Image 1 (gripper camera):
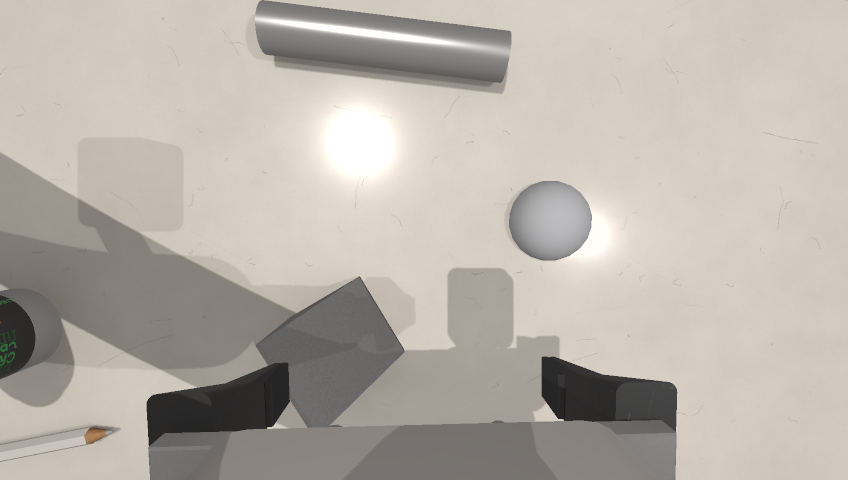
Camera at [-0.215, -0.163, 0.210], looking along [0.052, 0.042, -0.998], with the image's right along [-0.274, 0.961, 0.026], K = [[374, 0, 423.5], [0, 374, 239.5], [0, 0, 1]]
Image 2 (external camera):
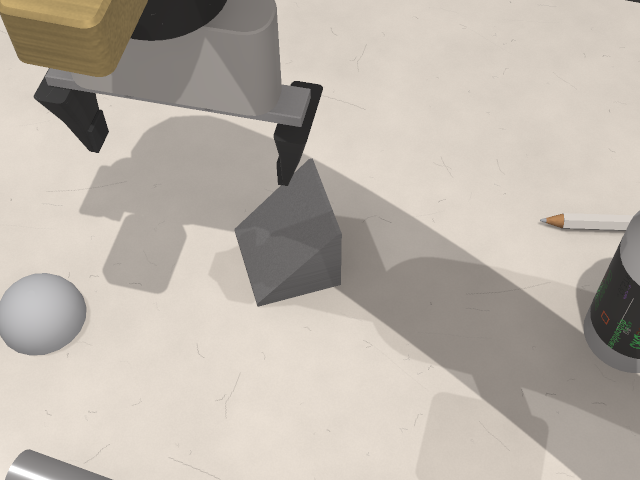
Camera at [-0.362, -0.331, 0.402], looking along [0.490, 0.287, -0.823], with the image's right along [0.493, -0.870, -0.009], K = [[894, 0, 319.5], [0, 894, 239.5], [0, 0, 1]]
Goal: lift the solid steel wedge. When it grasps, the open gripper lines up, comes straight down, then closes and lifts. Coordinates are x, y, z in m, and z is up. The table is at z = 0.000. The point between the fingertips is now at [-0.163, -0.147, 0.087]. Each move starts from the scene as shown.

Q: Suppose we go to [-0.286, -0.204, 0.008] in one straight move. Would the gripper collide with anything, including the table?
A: Yes.

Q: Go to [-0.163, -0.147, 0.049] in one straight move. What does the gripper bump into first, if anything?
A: Nothing
